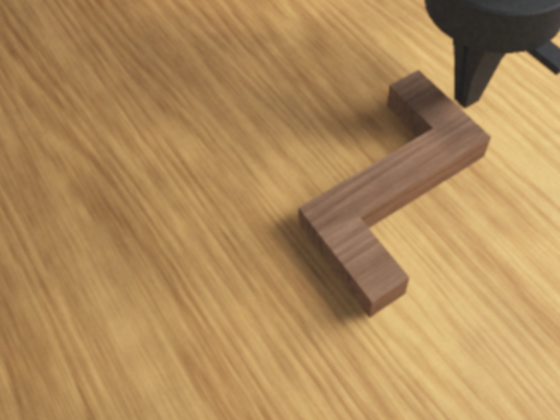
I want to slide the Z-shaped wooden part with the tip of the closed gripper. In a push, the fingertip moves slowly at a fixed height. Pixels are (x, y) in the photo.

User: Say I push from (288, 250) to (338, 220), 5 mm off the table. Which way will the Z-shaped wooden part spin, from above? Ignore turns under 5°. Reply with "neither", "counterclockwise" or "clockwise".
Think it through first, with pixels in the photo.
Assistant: In the photo, it goes mostly right.
The center of mass is at (396, 180). Projected to the push's height, it's at (395, 185).
The push's line passes through the center of mass.
Pushing right, through the center of mass, slides it with almost no turn.
Answer: neither
